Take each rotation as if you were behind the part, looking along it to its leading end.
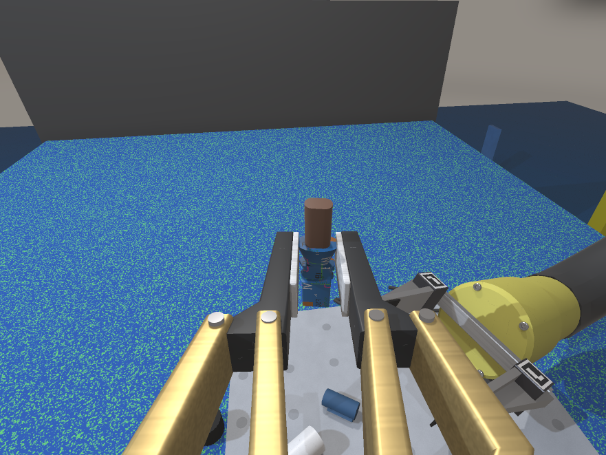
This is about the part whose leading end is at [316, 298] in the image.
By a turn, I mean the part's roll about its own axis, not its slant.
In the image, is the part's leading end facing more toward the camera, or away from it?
Away
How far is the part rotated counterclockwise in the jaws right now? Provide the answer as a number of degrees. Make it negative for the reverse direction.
-5
